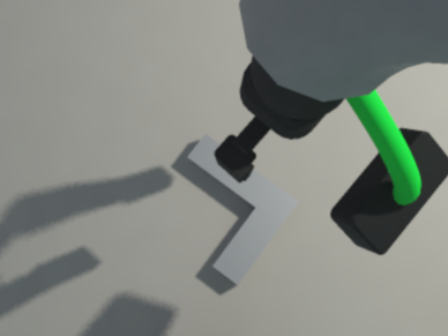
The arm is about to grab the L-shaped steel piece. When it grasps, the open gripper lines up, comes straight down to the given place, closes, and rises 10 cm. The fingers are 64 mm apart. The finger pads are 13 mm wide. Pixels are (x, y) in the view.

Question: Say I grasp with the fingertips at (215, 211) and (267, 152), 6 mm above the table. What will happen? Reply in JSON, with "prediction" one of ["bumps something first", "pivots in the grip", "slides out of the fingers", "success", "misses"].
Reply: {"prediction": "success"}
